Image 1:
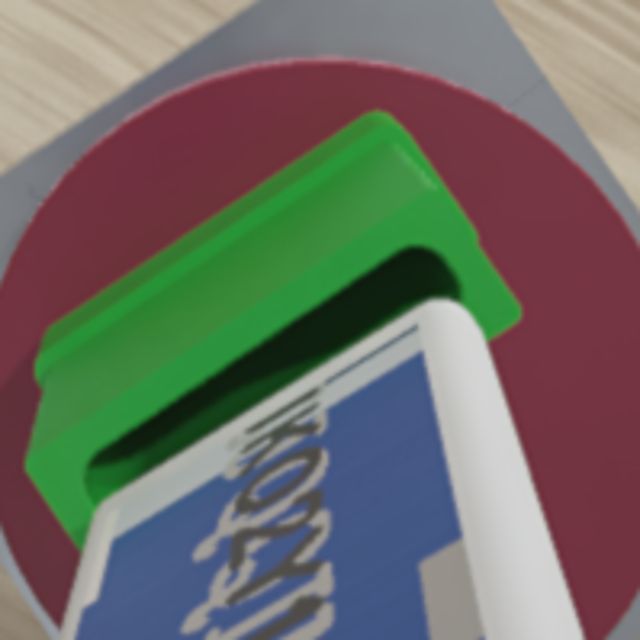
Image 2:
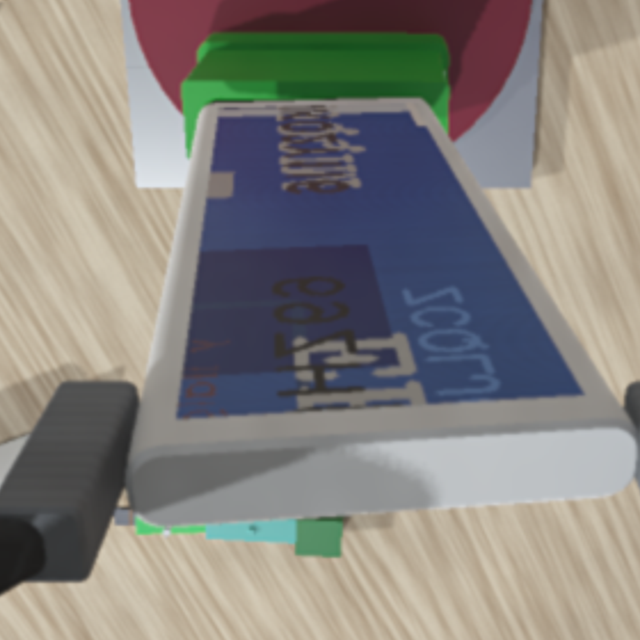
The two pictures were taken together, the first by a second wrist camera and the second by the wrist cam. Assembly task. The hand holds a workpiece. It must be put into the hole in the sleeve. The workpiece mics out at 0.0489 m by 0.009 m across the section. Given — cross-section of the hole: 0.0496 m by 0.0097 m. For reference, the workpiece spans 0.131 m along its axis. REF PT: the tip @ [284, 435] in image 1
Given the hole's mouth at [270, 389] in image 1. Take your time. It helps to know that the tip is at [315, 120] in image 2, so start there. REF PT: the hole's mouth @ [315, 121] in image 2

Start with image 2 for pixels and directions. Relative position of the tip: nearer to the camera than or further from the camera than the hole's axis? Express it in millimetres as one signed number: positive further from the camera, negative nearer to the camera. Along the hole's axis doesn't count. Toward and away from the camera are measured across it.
-2
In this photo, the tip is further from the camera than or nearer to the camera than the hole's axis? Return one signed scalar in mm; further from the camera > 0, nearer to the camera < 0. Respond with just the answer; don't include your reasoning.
-2
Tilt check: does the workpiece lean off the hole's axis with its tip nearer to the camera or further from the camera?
Further
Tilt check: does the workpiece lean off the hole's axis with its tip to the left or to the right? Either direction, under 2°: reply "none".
Left
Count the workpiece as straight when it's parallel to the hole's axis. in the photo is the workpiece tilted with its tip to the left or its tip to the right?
left
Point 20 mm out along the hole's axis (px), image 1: [284, 457]
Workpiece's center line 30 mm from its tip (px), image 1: [280, 584]
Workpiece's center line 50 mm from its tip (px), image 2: [332, 197]
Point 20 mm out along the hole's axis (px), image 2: [309, 148]
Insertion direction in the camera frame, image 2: [0.00, -0.37, 0.93]
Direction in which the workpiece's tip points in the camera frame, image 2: [-0.11, -0.36, 0.92]
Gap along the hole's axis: 8 mm
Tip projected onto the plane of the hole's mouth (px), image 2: [318, 111]
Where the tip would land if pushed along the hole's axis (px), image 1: [279, 409]
